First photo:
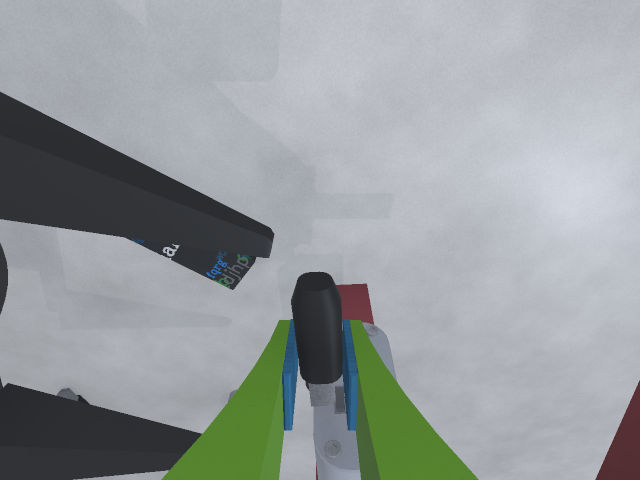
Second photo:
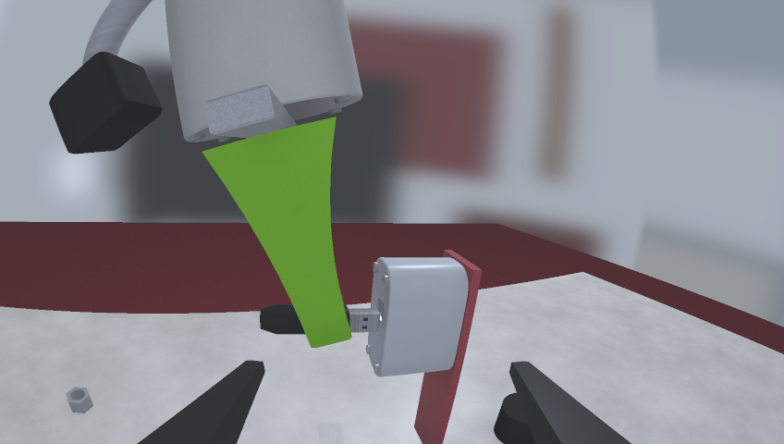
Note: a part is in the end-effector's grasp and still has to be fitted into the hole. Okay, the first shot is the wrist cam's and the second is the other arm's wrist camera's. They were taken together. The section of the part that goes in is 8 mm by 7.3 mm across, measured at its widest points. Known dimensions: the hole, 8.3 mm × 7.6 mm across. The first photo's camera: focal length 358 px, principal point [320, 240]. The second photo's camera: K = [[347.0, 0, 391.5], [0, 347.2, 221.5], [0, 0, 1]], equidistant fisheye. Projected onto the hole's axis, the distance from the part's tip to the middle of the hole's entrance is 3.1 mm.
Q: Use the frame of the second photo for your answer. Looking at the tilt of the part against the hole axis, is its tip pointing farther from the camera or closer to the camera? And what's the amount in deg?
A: 0°
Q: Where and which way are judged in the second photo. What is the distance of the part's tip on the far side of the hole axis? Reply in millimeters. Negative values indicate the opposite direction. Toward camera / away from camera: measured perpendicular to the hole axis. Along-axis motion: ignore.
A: -6.7
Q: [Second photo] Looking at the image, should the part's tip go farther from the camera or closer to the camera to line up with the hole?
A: farther
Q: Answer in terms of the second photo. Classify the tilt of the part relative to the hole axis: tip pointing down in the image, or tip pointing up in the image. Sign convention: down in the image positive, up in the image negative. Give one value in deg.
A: 0
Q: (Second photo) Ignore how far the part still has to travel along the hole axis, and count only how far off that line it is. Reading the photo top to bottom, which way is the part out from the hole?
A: Toward the bottom
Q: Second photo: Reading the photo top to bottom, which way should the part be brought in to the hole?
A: Toward the top
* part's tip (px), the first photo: [323, 394]
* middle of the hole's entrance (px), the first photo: [347, 398]
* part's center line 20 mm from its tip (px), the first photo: [320, 351]
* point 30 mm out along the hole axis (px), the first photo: [347, 332]
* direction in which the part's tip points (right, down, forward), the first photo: [0.05, 0.83, 0.56]
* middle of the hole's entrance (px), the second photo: [380, 310]
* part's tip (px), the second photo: [377, 318]
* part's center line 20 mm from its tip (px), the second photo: [326, 319]
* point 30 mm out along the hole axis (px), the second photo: [307, 311]
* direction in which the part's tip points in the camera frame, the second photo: [0.96, 0.04, 0.29]
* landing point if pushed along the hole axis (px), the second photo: [384, 318]
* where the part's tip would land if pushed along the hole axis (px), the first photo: [323, 400]
